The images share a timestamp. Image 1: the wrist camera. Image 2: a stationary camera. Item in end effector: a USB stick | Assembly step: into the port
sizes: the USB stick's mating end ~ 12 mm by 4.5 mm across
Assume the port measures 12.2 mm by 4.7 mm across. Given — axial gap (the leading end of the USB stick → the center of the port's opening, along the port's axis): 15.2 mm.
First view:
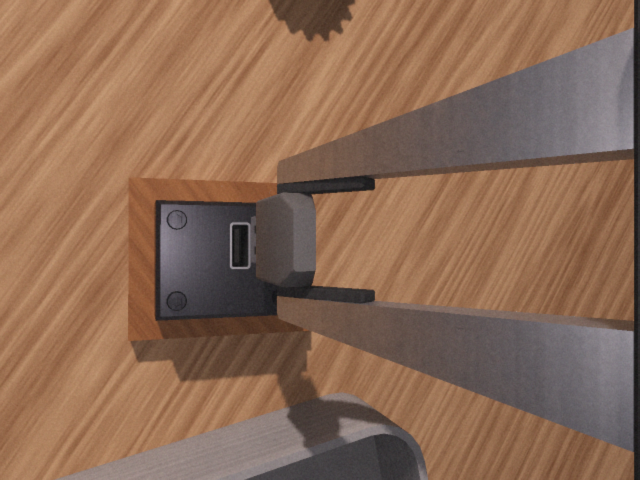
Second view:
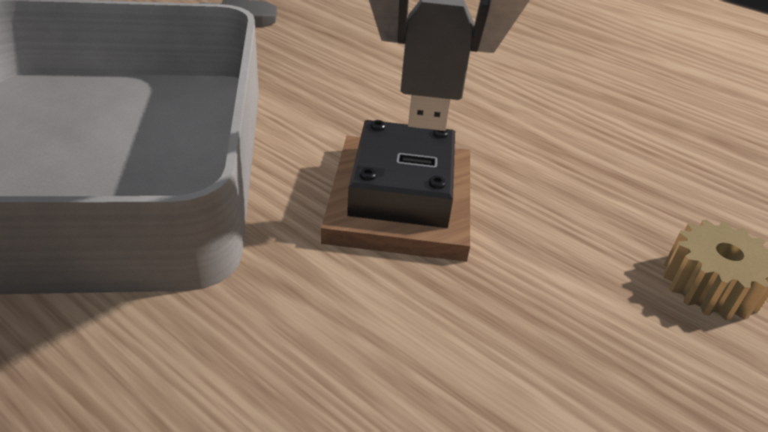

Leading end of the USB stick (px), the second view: (426, 125)
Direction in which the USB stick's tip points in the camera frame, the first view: [-0.33, 0.00, 0.95]

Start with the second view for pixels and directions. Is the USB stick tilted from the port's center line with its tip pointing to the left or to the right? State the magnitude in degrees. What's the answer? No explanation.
0°

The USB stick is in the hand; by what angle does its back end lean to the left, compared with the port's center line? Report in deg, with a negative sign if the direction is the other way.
0
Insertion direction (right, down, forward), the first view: [-0.33, 0.00, 0.95]
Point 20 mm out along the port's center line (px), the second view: (423, 108)

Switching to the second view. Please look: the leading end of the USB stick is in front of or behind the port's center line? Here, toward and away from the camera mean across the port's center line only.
In front

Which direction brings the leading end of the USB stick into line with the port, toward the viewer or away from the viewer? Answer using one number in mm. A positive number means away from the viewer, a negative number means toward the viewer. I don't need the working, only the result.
2.2
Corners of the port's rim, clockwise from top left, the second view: (399, 154), (435, 158), (435, 166), (398, 162)
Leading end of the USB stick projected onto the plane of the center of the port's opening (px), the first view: (247, 239)
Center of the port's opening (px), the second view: (417, 160)
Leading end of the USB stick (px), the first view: (259, 239)
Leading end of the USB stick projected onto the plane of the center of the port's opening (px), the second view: (421, 164)
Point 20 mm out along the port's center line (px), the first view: (254, 246)
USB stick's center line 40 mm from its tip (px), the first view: (304, 239)
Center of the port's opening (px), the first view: (240, 245)
